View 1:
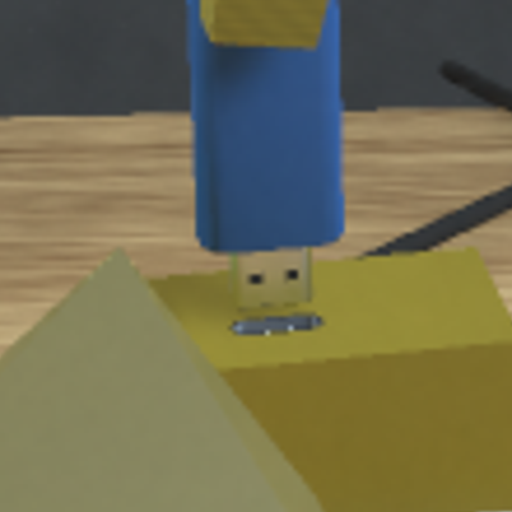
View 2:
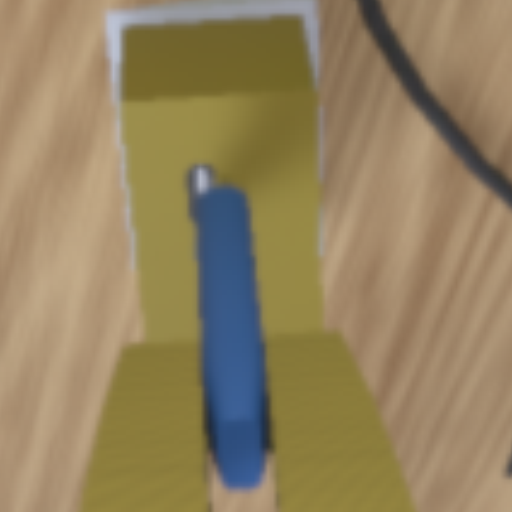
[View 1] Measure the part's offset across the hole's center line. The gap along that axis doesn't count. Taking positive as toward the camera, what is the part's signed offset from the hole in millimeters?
-2 mm
